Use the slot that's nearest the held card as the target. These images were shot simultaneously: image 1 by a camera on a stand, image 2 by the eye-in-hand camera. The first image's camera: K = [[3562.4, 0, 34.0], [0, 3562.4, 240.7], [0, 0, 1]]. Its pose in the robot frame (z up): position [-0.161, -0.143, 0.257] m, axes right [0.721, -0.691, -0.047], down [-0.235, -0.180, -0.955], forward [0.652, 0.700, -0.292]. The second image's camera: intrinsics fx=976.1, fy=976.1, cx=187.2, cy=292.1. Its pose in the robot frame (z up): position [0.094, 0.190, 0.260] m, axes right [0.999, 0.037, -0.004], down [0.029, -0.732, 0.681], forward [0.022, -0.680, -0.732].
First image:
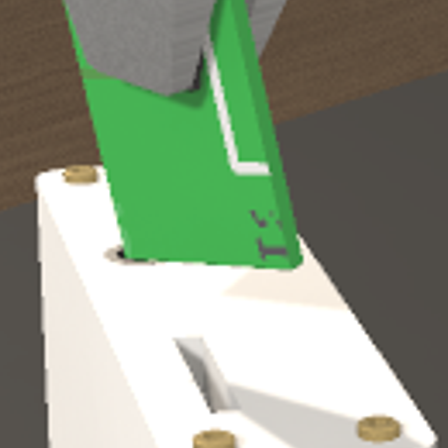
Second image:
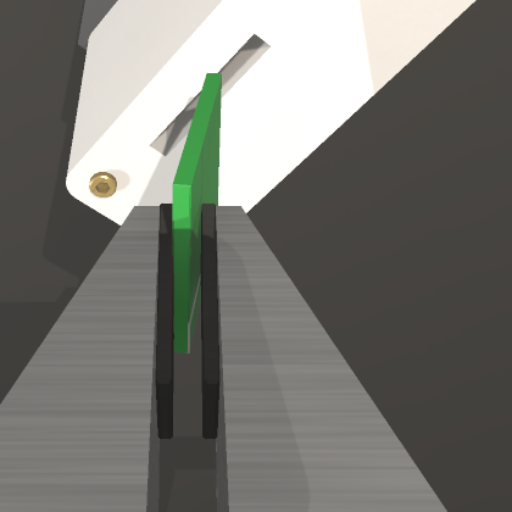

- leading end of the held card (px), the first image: (213,261)
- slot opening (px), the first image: (206,373)
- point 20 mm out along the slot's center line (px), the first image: (200,195)
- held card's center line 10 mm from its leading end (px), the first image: (192,174)
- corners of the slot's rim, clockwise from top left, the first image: (172,338), (202,335), (242,410), (210,413)
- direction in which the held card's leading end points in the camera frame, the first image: [0.23, 0.93, 0.29]
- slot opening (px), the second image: (207,98)
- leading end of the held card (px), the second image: (212,151)
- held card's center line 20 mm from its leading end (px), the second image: (194,222)
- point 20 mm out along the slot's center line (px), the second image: (209,175)
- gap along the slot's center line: 13 mm
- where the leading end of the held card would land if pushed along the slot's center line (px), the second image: (211,104)
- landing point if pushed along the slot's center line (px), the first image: (217,373)
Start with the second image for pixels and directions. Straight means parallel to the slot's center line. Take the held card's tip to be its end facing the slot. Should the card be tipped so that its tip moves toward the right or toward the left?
Its tip should move toward the left.
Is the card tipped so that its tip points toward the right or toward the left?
Its tip points toward the right.
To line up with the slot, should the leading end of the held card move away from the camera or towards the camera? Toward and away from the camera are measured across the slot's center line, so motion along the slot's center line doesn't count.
towards
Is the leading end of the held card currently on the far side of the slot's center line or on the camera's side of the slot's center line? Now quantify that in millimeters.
1 mm to the far side
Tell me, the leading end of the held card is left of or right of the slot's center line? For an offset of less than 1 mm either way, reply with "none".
none
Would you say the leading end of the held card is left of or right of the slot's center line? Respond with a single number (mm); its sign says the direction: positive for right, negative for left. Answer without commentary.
1
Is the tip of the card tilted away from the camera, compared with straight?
Yes
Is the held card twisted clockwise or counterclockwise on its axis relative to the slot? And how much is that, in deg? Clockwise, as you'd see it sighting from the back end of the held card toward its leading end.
39° counterclockwise
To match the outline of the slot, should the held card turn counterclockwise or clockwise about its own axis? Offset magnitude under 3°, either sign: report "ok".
clockwise
